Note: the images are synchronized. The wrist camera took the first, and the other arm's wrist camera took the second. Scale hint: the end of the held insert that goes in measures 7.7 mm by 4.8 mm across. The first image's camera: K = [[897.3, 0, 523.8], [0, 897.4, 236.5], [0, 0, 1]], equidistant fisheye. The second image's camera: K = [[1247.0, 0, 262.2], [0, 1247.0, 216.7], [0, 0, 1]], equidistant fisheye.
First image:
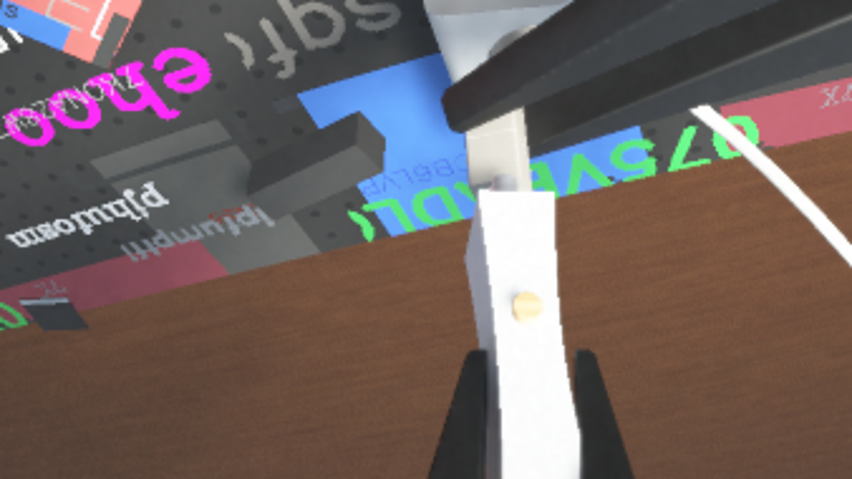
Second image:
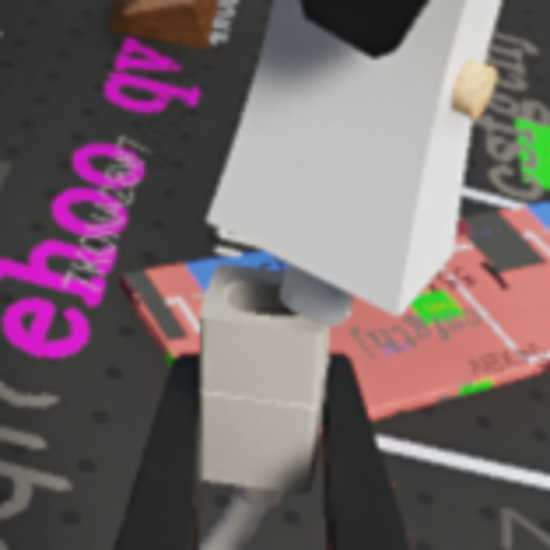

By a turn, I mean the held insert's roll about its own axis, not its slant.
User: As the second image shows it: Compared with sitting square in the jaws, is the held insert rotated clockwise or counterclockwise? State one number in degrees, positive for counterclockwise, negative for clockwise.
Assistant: -10
